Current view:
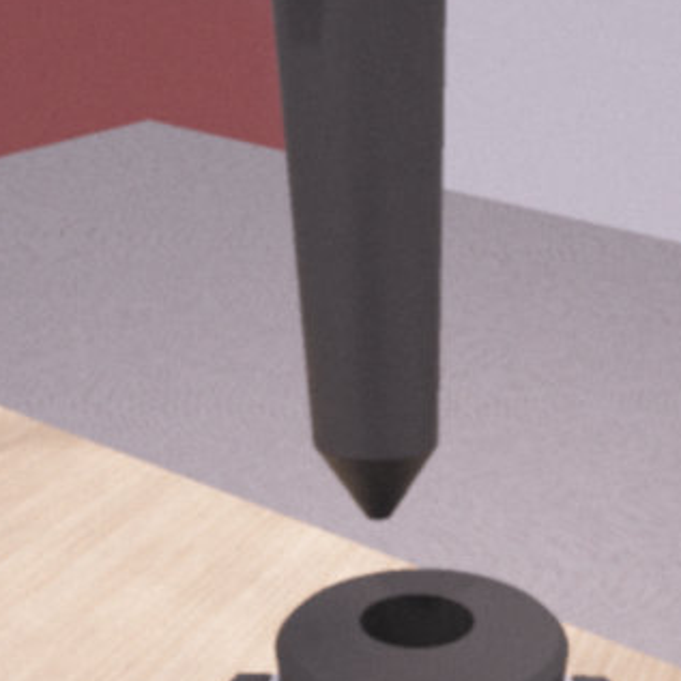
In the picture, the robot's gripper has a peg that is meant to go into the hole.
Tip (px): (378, 516)
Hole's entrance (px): (417, 619)
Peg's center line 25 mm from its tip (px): (373, 366)
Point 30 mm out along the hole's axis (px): (417, 461)
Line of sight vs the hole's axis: 62°
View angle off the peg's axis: 70°
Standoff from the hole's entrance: 18.5 mm
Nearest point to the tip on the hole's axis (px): (417, 527)
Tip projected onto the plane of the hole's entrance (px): (381, 605)
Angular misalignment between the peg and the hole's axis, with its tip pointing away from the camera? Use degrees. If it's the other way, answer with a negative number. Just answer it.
0
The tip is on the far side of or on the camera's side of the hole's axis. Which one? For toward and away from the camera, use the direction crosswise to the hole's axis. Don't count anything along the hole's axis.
Far side
